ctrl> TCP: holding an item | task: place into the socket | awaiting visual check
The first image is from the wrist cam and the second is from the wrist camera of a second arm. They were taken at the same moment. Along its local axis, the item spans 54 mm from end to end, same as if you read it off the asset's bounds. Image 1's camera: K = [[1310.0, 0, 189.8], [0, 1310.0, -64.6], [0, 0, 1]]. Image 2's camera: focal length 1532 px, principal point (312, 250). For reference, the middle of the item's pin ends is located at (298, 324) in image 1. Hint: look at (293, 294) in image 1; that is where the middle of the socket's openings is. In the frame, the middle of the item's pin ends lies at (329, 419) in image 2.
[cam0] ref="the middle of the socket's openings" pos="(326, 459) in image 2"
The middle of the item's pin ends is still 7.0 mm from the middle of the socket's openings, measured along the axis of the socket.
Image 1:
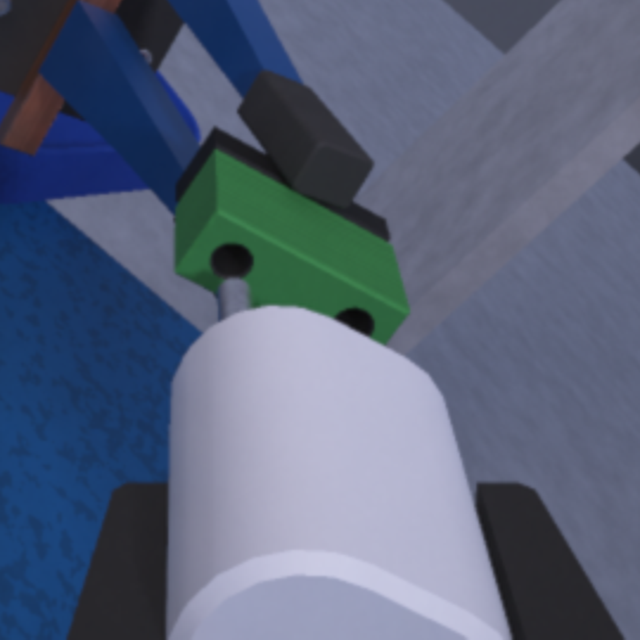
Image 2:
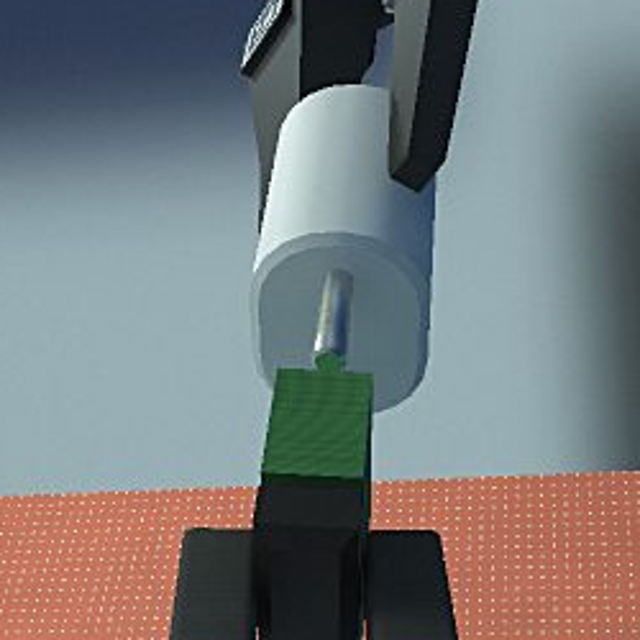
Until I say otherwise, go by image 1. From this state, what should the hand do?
It's lined up and straight, so guide it straight in.

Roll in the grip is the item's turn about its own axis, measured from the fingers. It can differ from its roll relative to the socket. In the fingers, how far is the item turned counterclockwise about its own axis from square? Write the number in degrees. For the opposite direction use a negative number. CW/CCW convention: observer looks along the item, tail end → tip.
-31
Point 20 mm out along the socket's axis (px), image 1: (305, 391)
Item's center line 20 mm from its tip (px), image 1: (312, 430)
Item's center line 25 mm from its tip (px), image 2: (343, 292)
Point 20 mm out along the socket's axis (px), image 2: (339, 350)
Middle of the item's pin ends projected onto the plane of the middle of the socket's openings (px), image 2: (324, 459)
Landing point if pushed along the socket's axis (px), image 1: (294, 292)

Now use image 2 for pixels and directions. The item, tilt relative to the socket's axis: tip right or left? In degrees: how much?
0°
